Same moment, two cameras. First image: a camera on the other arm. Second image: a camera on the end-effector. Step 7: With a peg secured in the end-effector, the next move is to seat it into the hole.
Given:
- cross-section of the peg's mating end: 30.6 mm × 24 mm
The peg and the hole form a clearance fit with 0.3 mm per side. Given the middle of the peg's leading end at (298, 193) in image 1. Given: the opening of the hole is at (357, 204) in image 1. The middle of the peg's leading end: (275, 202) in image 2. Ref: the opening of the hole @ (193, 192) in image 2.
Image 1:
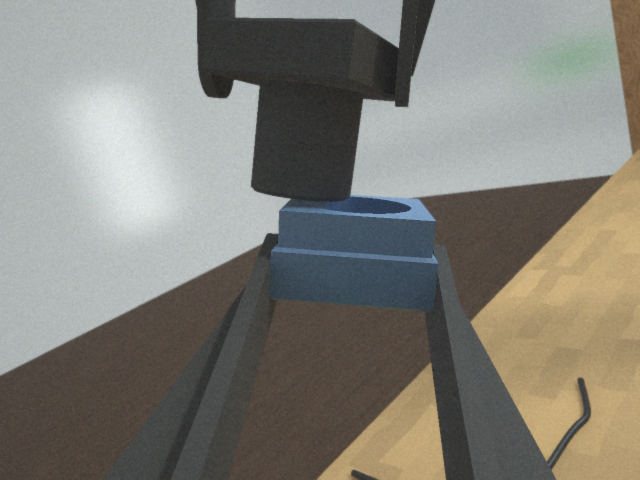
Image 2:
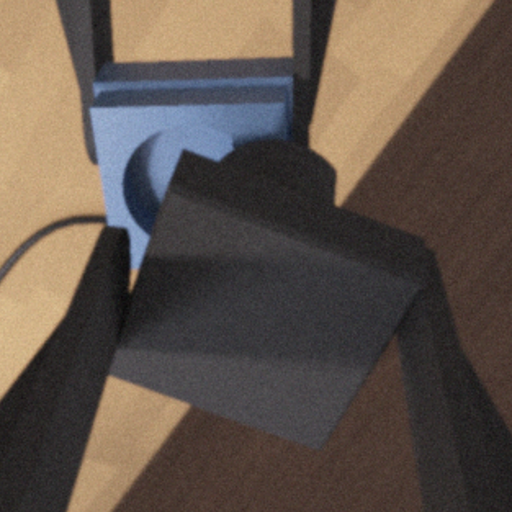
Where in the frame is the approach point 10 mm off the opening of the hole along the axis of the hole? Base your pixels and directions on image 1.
(360, 169)

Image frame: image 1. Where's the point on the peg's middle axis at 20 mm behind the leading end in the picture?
(306, 124)

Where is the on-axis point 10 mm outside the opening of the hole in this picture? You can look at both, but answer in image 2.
(188, 215)

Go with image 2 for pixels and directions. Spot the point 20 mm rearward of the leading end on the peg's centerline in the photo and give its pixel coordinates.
(266, 254)

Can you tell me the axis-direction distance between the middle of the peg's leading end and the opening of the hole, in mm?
1.9 mm

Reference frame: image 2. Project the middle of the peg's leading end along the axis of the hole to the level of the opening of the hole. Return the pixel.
(275, 197)

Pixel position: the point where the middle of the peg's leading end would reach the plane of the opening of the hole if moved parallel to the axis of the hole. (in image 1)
(298, 199)

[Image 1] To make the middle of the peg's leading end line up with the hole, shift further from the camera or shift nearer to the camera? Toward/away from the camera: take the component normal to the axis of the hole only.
Nearer

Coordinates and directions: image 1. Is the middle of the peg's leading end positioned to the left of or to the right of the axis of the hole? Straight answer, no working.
Left

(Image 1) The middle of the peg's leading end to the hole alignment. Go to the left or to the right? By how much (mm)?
Right, 17.4 mm

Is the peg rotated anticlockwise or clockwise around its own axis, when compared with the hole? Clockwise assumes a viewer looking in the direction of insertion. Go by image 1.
Clockwise

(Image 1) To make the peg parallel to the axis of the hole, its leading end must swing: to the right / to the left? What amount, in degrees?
Right, 3.7°

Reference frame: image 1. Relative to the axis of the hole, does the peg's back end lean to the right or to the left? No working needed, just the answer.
Right
